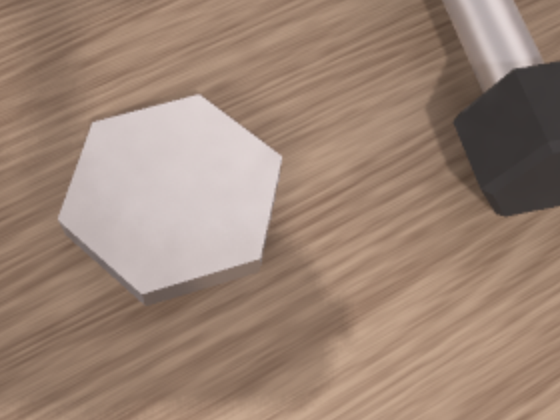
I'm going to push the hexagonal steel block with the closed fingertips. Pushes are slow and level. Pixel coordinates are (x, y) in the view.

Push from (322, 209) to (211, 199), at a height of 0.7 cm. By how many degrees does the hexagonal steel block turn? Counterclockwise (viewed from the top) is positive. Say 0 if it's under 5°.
0
